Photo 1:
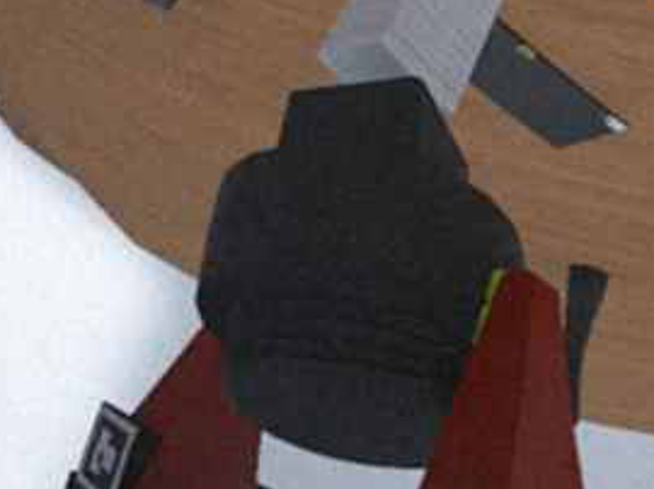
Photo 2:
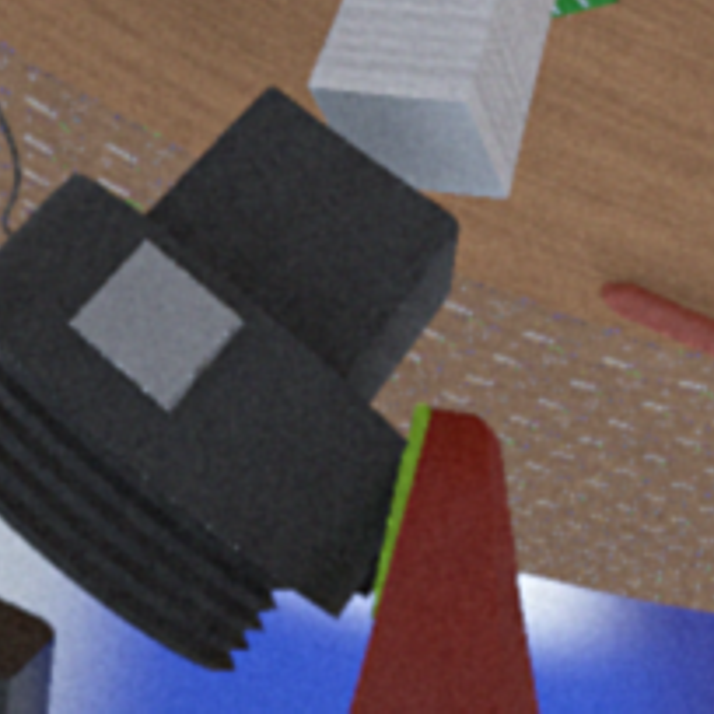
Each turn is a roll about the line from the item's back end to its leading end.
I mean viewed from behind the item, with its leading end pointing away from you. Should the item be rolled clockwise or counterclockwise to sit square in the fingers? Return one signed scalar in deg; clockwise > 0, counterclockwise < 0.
-21
